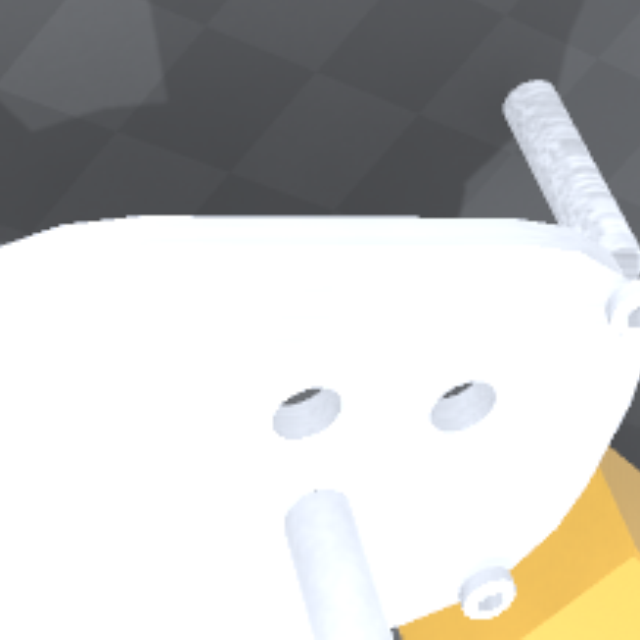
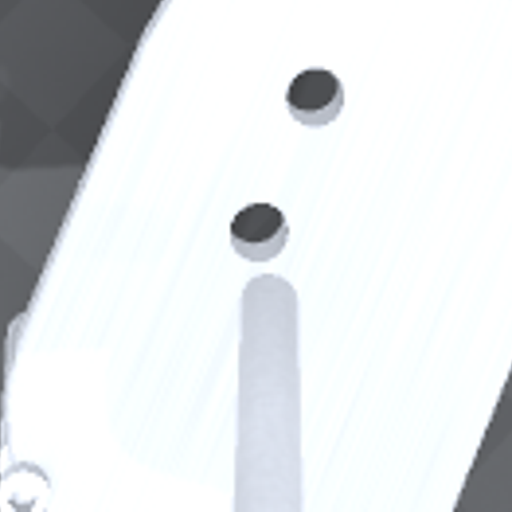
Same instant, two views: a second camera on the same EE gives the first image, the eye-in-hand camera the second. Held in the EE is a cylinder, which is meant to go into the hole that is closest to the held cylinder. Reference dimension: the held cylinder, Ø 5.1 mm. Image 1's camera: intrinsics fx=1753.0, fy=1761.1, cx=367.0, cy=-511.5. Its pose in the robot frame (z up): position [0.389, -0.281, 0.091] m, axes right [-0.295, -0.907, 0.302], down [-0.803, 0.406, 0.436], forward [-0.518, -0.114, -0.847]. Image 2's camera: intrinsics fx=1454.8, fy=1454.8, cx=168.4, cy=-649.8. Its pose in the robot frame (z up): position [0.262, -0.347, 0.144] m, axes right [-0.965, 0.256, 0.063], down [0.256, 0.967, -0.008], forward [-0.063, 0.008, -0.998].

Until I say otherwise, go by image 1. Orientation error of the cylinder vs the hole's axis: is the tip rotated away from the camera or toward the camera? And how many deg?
away, 8°

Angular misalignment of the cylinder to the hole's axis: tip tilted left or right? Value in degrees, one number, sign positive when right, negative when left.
0
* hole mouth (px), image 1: (307, 413)
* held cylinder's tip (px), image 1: (316, 513)
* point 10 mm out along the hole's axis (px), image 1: (346, 540)
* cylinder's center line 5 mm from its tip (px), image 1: (334, 575)
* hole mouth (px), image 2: (259, 232)
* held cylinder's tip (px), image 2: (269, 300)
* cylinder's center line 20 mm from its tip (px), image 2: (268, 477)
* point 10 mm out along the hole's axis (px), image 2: (273, 301)
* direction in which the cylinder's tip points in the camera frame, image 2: [0.07, -0.01, 1.00]
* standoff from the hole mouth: 7.5 mm
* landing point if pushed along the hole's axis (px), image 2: (259, 248)
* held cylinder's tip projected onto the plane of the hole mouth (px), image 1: (288, 420)
